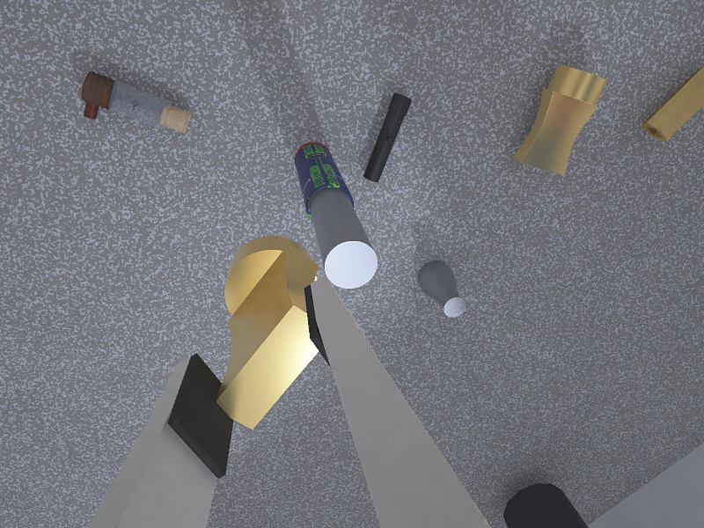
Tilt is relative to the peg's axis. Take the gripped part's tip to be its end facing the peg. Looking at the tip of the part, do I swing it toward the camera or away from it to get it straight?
Toward
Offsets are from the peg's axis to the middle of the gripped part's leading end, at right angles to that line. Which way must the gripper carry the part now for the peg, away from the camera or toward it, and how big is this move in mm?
Away from the camera, 5.4 mm.
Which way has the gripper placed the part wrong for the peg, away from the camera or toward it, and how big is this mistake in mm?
Toward the camera, 5.4 mm.
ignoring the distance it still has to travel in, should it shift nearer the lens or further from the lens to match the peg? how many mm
further from the lens, 5.4 mm
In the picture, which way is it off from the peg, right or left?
left
